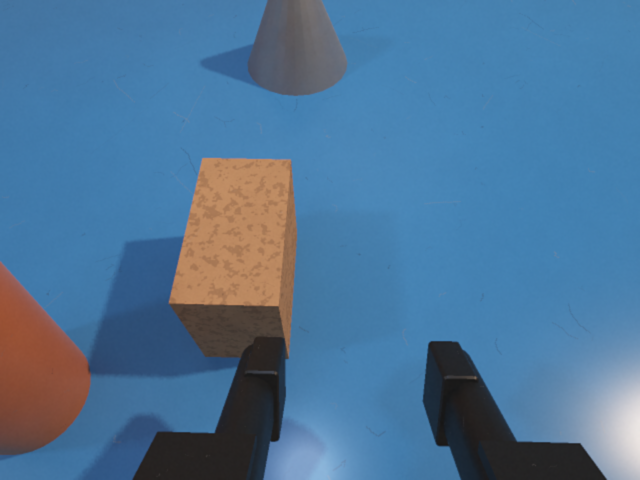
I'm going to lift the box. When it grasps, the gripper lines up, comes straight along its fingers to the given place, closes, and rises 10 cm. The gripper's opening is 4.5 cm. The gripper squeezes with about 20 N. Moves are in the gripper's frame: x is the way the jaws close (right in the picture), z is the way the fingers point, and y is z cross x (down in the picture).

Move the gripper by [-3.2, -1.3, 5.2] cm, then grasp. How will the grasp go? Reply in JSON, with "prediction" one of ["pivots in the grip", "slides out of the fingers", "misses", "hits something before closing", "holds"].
{"prediction": "hits something before closing"}

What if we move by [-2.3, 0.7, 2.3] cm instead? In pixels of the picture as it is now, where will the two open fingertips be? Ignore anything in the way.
[231, 349] and [350, 352]

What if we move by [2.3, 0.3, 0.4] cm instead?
[355, 373] and [491, 376]

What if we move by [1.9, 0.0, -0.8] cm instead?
[345, 386] and [494, 390]

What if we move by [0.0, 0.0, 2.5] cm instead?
[290, 331] and [410, 334]

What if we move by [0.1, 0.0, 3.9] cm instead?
[296, 313] and [407, 316]

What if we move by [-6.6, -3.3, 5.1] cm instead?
[137, 225] and [245, 228]

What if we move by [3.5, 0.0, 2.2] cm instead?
[384, 338] and [507, 340]
